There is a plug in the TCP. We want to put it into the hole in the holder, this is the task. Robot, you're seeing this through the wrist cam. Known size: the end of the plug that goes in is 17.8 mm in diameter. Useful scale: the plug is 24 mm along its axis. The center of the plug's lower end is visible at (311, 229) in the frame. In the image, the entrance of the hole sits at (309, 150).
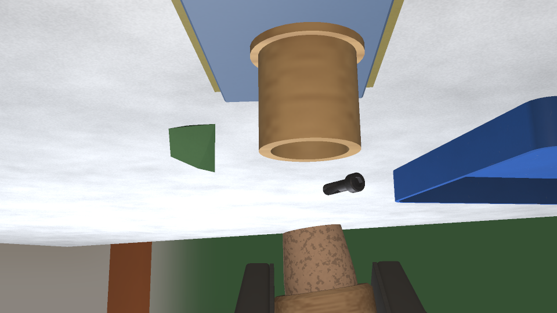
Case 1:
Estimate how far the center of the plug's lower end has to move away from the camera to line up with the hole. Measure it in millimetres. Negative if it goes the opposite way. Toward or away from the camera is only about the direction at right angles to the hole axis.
-12.7
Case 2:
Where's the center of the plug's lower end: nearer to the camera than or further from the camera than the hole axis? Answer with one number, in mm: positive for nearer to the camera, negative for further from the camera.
-12.7
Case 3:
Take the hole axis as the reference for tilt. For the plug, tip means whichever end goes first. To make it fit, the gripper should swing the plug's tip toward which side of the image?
Right
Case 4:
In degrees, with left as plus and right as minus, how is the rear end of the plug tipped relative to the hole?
-8°
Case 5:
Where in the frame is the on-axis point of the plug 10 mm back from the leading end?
(318, 269)
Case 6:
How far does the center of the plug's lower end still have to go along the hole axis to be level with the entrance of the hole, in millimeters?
17.4 mm
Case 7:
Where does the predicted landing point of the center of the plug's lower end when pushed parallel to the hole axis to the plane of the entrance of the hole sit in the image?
(309, 162)
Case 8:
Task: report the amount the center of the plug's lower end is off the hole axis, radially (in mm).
12.7 mm
